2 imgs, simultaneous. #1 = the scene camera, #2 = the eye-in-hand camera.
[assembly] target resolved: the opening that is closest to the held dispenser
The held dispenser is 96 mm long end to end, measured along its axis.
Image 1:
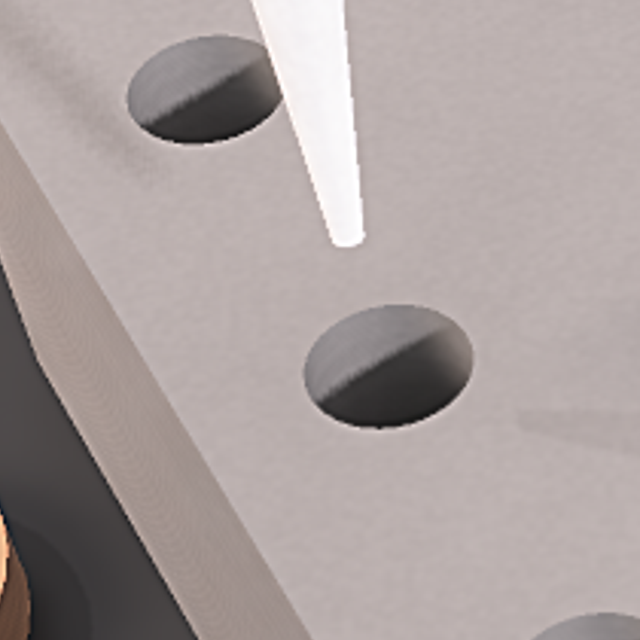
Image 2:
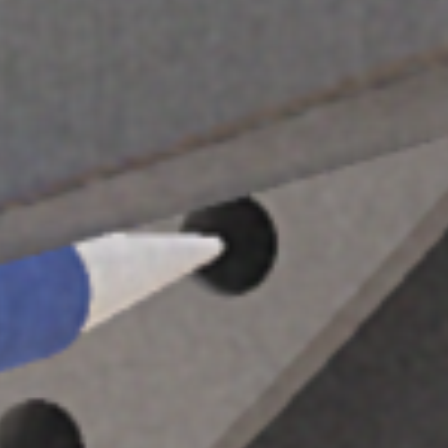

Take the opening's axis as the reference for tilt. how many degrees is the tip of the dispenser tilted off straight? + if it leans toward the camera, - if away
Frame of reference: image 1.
+11°
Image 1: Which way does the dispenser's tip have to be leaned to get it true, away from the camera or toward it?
Away
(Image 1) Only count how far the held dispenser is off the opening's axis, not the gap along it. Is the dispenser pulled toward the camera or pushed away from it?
pulled
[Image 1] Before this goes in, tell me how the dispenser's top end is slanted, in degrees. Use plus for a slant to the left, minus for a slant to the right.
-2°
